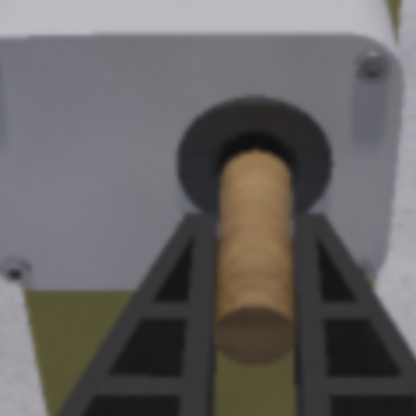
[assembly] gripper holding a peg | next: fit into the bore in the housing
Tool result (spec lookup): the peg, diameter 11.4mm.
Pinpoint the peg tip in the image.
(256,181)

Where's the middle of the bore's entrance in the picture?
(254,168)

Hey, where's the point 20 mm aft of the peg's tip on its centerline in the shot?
(255,256)

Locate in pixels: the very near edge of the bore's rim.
(254,137)

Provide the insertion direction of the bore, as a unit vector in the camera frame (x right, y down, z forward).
[0.00, -0.64, 0.76]

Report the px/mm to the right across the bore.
6.0

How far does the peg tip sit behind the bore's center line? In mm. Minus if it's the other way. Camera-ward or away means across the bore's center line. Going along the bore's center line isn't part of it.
0.7

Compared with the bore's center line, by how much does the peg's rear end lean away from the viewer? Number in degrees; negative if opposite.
0

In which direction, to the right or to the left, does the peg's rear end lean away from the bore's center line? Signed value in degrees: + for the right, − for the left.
0

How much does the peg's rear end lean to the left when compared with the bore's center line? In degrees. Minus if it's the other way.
0
